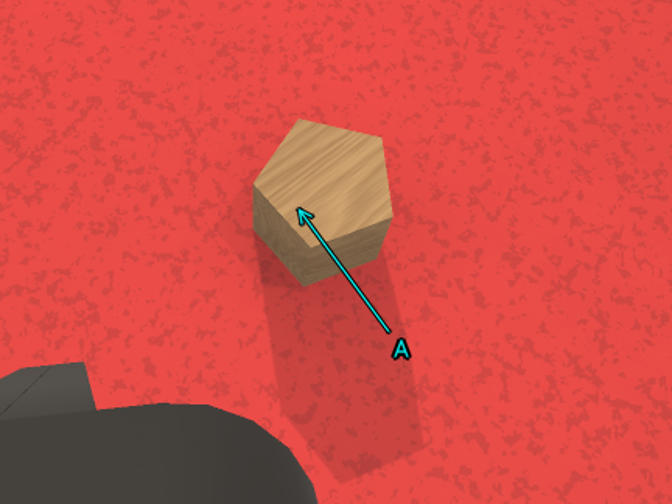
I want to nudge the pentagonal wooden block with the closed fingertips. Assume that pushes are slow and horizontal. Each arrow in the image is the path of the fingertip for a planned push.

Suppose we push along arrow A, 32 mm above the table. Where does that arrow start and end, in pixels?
From (388, 331) to (299, 210)

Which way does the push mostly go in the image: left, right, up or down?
up

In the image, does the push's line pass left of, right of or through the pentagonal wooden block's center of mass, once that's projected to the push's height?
Left of it

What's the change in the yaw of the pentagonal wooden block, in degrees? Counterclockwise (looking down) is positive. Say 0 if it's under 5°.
-28
